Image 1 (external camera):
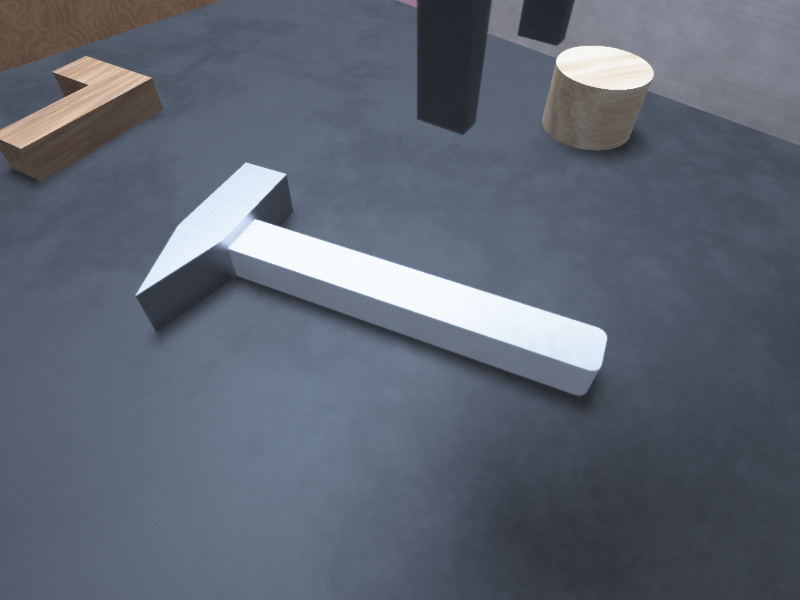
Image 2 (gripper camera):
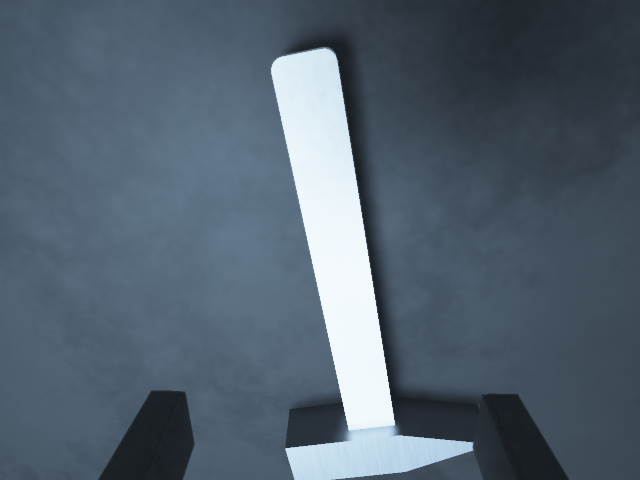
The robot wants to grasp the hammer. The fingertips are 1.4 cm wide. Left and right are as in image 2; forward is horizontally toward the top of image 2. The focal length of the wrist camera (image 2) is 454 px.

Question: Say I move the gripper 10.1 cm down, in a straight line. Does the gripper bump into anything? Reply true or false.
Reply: false

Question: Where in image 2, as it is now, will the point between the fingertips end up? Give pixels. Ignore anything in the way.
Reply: (332, 220)

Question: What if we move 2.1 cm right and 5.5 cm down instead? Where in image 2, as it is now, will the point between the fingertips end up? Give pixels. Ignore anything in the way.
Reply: (402, 278)

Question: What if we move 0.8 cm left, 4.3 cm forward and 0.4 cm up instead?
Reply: (280, 216)

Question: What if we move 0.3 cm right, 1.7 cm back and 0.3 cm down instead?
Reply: (345, 470)

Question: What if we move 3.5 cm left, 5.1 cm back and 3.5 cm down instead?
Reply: (219, 453)

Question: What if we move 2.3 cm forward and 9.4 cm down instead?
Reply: (333, 168)
